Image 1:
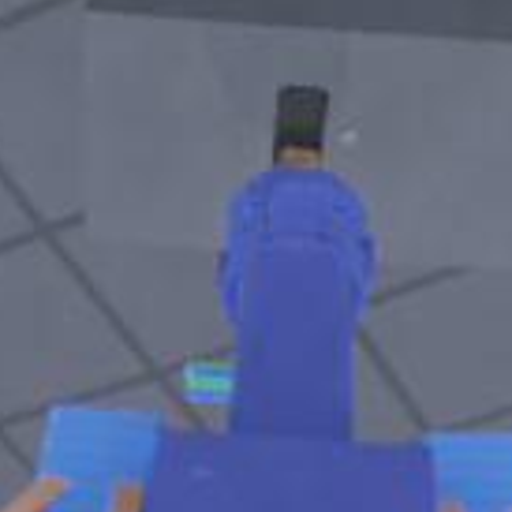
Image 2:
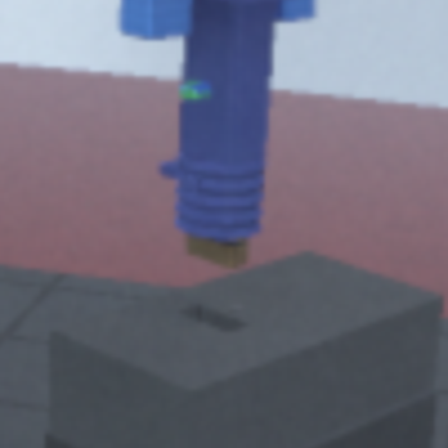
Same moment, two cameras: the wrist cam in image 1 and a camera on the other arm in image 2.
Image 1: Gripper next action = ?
It's lined up and straight, so slide it straight in.
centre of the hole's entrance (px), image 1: (299, 131)
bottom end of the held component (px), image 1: (297, 188)
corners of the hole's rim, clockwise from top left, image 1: (278, 84), (329, 87), (319, 176), (270, 172)
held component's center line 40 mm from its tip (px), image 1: (286, 472)
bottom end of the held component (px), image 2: (216, 258)
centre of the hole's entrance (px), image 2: (213, 318)
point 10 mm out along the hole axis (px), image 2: (216, 262)
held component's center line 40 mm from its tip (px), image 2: (230, 23)
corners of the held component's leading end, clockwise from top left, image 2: (184, 252), (202, 247), (248, 264), (230, 269)
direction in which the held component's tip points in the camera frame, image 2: [-0.09, 0.95, 0.29]
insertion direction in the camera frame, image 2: [-0.09, 0.95, 0.29]
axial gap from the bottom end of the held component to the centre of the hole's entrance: 10.8 mm
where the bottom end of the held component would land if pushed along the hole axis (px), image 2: (213, 318)
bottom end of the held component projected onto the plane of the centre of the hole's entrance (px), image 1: (299, 131)
